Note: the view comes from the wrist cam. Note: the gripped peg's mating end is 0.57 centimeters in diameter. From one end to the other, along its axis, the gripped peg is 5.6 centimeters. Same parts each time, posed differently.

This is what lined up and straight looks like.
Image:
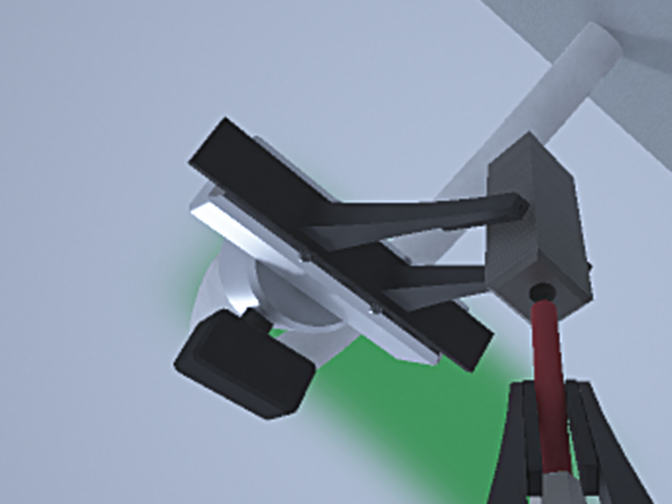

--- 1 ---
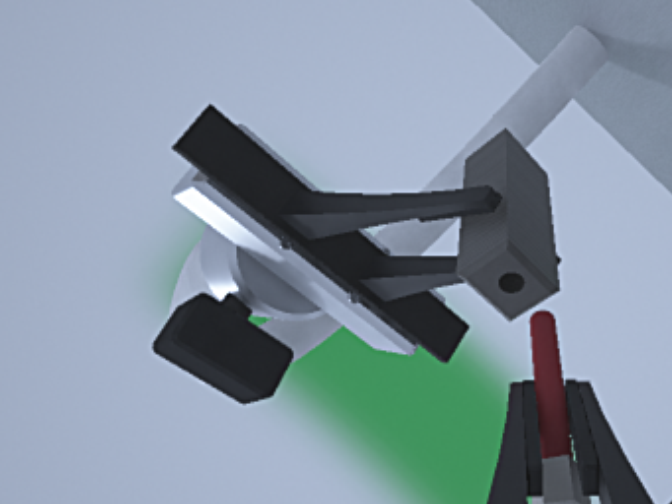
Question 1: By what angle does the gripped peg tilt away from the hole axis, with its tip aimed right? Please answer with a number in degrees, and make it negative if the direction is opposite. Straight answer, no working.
-1

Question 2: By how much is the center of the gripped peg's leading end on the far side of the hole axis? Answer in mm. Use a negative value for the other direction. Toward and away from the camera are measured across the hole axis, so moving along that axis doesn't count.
+1.0
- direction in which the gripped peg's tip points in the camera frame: [0.00, -0.55, 0.84]
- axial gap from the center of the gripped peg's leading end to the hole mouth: 12.1 mm

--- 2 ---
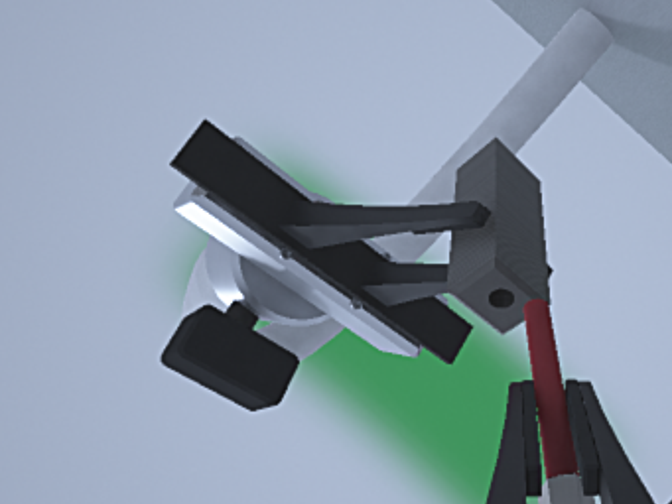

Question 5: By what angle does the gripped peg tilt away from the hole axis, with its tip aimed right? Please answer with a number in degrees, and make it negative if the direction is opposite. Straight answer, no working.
-4

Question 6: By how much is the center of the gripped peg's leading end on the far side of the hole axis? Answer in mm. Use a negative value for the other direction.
-6.6
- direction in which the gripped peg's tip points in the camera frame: [-0.06, -0.67, 0.74]
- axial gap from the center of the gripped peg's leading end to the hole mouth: 10.3 mm

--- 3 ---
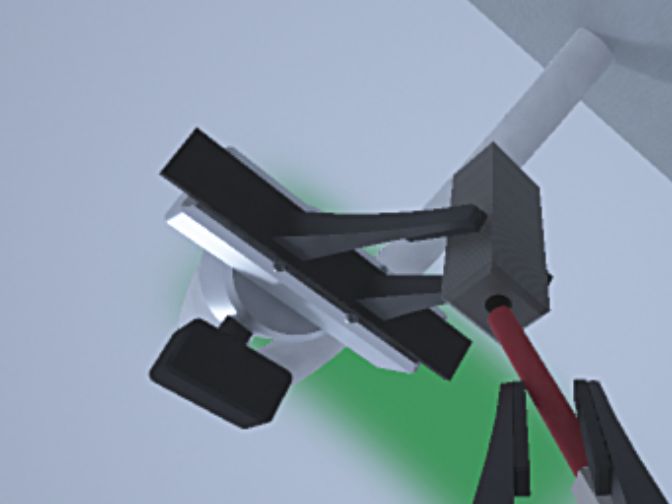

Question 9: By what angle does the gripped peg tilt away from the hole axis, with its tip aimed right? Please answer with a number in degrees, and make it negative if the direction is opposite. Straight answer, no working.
-20

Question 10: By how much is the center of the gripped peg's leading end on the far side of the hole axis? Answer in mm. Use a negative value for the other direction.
-1.3
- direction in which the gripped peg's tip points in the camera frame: [-0.34, -0.59, 0.73]
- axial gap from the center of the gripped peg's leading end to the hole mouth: 4.8 mm

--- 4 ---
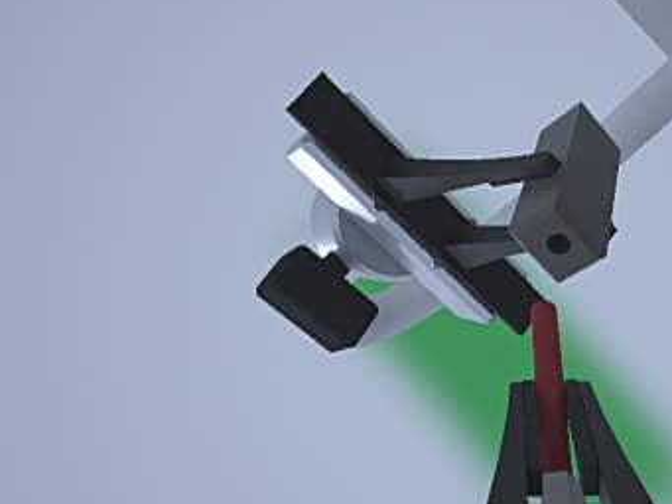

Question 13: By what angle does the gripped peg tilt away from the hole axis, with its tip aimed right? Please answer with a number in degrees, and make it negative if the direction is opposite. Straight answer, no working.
-11

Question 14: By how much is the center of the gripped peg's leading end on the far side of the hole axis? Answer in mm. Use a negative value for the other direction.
0.0
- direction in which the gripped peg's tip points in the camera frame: [0.01, -0.65, 0.76]
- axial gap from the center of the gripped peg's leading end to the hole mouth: 24.3 mm

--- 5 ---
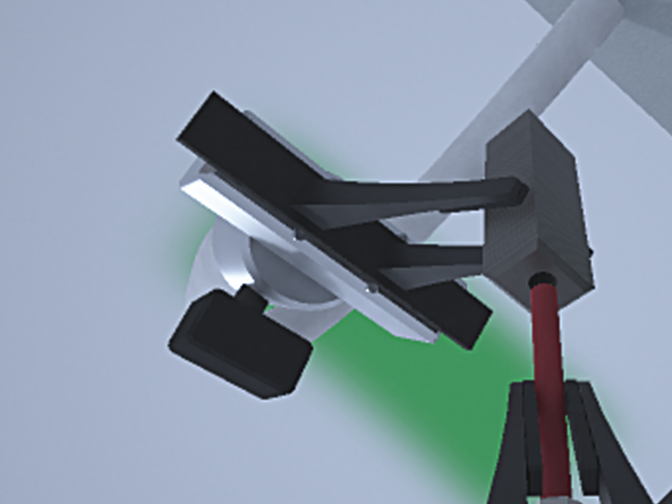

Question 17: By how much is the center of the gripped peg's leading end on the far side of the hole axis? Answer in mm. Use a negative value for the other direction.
-1.8
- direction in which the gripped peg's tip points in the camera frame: [-0.01, -0.83, 0.55]
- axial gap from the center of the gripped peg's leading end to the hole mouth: 4.1 mm

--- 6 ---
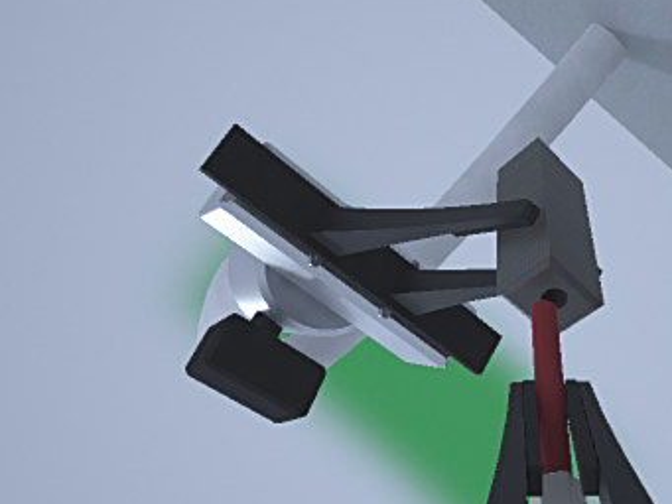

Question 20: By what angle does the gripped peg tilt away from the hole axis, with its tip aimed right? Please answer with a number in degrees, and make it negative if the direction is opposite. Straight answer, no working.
0

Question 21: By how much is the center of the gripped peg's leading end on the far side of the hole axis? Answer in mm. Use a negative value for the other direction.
-2.3
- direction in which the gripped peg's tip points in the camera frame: [0.01, -0.65, 0.76]
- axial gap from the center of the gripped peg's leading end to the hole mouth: 5.5 mm

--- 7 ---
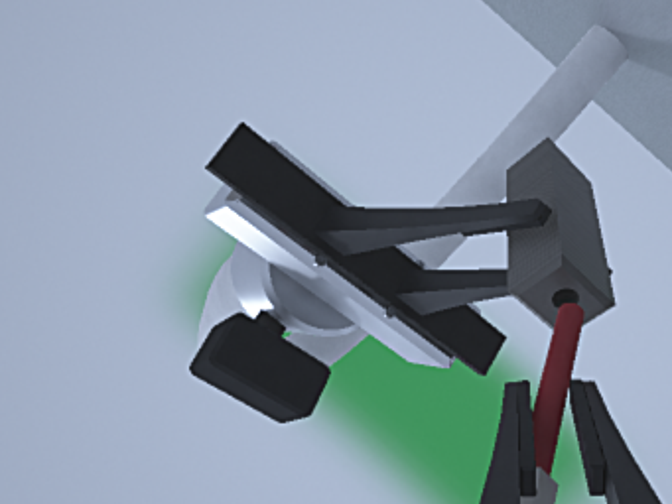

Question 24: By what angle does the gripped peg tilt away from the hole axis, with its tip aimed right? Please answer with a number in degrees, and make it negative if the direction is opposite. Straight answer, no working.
+13

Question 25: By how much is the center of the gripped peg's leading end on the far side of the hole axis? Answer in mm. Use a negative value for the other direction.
-1.3
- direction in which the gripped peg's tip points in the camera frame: [0.23, -0.63, 0.74]
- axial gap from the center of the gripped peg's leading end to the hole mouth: 5.7 mm
